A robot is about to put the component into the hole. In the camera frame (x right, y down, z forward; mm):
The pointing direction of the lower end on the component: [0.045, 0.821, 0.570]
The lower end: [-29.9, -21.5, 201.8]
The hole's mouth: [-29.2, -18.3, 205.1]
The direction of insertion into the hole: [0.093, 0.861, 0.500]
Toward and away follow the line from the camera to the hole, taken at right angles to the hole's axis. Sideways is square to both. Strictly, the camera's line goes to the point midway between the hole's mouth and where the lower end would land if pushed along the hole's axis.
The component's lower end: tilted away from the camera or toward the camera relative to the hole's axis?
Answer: away
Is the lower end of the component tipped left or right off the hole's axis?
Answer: left
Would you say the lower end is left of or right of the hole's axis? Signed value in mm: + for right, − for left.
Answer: 0
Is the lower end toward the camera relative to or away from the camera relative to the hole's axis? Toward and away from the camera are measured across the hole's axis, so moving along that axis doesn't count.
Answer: toward
